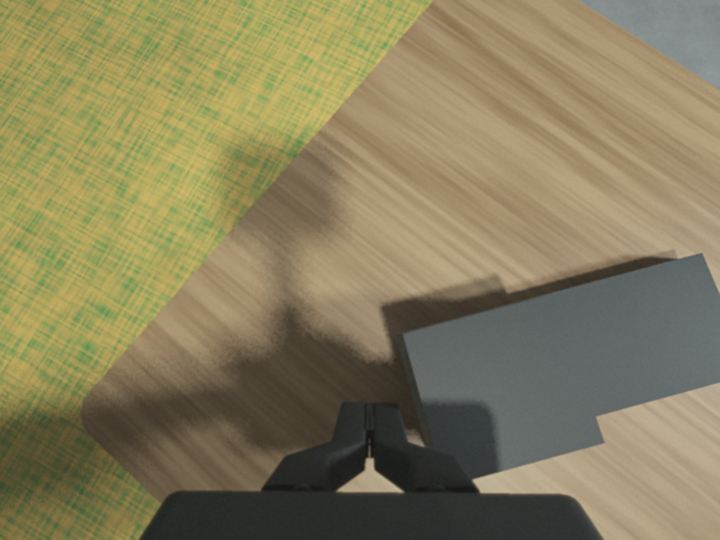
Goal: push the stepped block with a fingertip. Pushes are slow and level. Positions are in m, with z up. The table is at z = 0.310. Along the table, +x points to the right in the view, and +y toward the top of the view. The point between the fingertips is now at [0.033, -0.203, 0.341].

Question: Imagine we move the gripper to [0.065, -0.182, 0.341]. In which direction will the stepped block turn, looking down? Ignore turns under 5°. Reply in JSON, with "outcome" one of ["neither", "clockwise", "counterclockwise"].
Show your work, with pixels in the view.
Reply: The push goes from [369, 416] to [450, 359].
In the view, it goes mostly right.
The center of mass is at [532, 365]. Projected to the push's height, it's at [548, 368].
The push's line passes above the center of mass.
Pushing right, above the center of mass, turns it clockwise.
Answer: {"outcome": "clockwise"}

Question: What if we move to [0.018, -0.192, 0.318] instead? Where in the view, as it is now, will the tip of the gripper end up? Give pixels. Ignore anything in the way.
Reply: [334, 380]

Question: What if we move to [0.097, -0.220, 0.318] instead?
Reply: [517, 447]

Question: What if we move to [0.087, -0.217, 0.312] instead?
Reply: [490, 437]

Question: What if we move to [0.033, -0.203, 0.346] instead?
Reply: [369, 418]

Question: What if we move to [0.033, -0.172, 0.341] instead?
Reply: [369, 333]
